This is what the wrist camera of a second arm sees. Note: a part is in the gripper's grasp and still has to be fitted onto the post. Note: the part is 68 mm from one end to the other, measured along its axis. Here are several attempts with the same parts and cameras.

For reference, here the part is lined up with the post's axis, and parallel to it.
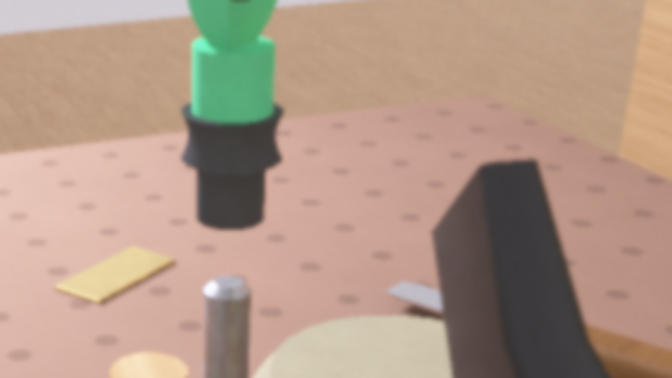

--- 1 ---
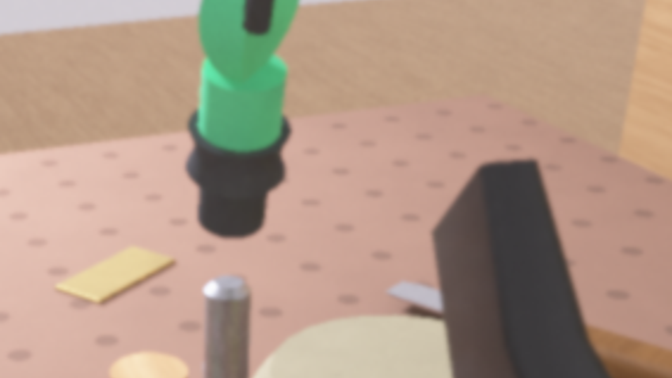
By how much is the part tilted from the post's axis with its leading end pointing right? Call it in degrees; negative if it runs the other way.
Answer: -3
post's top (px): (228, 281)
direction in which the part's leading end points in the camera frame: [0.00, 0.72, 0.69]

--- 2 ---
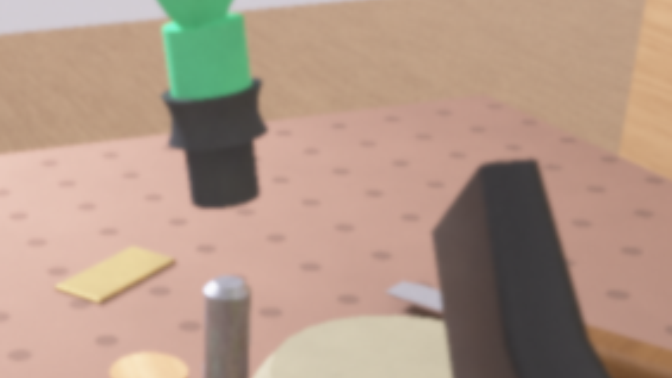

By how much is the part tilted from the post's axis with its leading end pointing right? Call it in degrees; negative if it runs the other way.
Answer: 8
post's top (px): (228, 281)
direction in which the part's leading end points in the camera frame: [0.16, 0.91, 0.37]

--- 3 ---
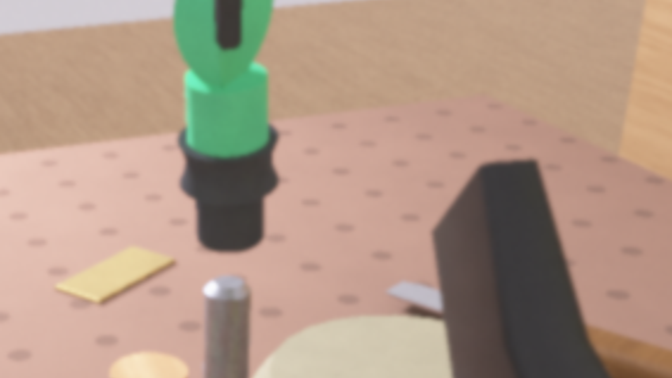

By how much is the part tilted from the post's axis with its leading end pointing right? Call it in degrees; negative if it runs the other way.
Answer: 3
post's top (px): (228, 281)
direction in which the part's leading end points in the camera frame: [0.08, 0.81, 0.58]

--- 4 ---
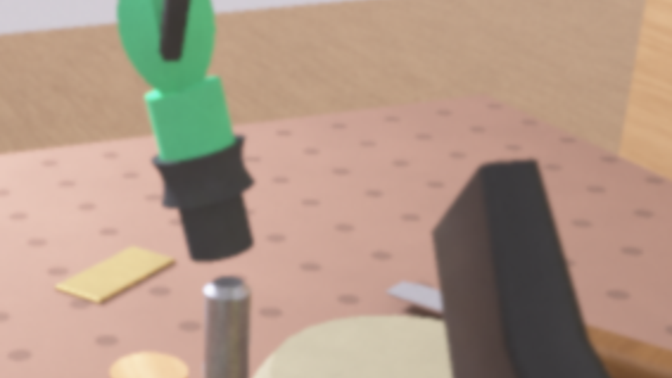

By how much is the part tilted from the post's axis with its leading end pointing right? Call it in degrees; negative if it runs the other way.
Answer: 14
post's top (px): (228, 281)
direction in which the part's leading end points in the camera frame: [0.25, 0.92, 0.31]

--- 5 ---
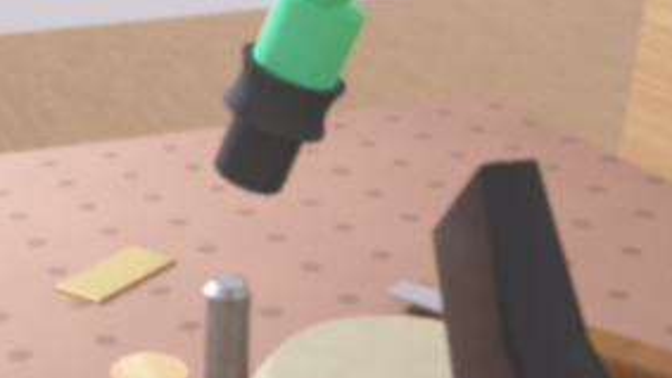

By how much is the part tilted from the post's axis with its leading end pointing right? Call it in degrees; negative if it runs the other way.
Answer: -20
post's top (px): (228, 281)
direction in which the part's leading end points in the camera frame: [-0.32, 0.79, 0.52]

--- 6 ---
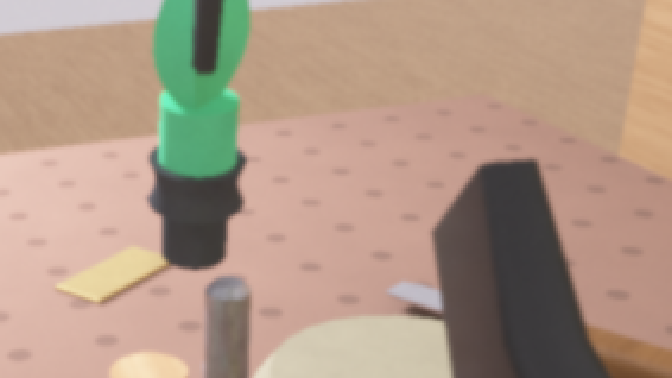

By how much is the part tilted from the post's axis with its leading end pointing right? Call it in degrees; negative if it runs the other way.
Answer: -2
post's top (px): (228, 281)
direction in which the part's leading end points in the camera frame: [0.01, 0.82, 0.57]

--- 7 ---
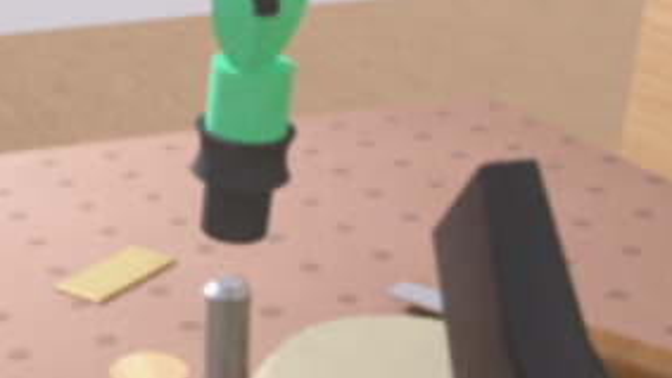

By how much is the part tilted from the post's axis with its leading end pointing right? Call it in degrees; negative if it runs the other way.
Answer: -5
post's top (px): (228, 281)
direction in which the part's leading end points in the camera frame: [-0.05, 0.85, 0.52]
